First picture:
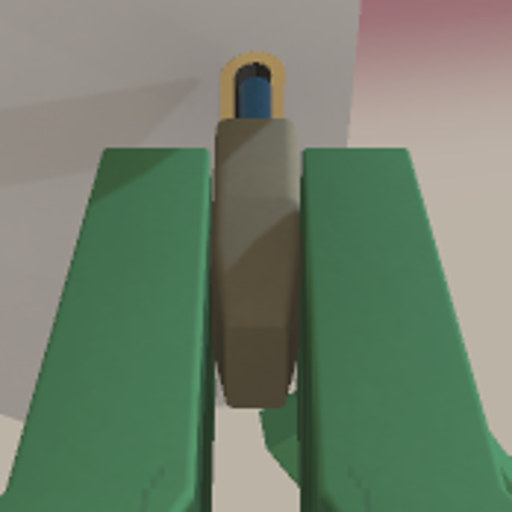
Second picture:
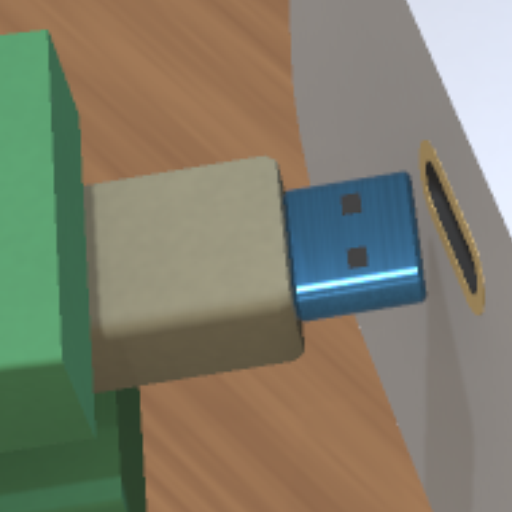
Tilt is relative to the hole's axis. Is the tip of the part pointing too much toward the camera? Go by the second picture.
Yes
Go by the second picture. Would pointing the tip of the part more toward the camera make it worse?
Yes
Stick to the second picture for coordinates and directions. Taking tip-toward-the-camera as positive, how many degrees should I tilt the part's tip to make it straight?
-15.0 degrees
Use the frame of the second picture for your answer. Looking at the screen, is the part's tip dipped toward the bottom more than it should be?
Yes
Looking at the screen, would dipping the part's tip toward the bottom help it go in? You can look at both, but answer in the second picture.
No
